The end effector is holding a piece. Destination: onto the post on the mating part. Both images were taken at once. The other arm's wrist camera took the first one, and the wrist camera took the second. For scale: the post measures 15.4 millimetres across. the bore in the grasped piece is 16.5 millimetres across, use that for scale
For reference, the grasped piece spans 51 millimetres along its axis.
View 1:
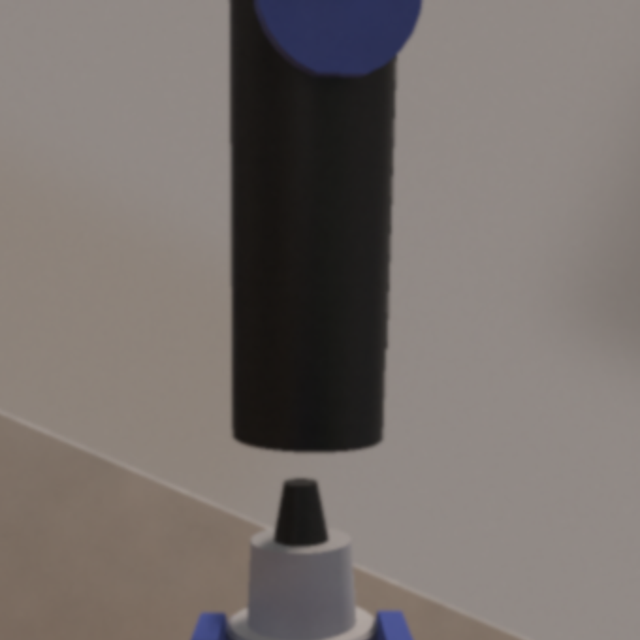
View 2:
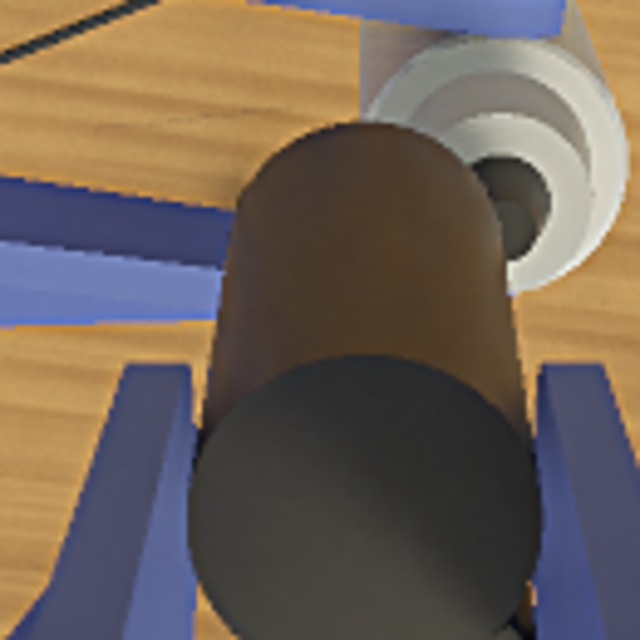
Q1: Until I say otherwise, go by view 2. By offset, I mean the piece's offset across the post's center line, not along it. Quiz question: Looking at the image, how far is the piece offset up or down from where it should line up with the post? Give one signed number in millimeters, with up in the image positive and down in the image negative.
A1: +0.7 mm
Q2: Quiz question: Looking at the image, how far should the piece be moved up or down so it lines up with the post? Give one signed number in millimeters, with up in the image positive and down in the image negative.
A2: -0.7 mm
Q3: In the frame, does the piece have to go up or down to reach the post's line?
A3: It has to go down in the frame.
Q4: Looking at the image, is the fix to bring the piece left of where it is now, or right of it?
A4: The fix is to bring it right.
